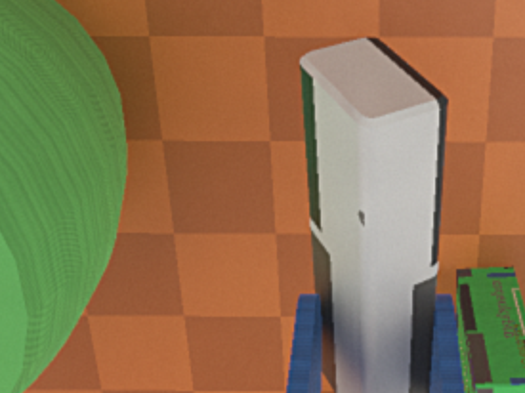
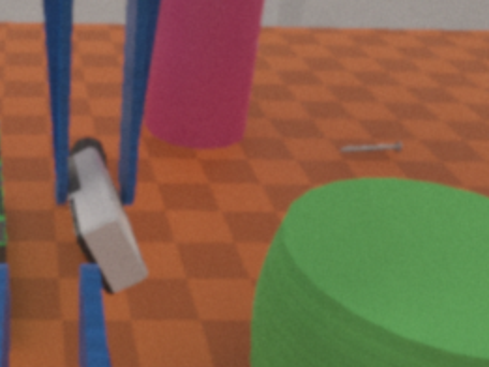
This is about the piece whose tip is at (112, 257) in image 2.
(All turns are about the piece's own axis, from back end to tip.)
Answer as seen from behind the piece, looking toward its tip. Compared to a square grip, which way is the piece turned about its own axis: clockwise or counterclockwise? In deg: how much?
29° clockwise

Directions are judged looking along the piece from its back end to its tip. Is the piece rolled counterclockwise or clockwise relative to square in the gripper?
Clockwise

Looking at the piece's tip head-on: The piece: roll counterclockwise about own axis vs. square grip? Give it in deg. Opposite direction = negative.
29

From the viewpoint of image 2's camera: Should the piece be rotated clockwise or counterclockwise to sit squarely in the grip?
Clockwise
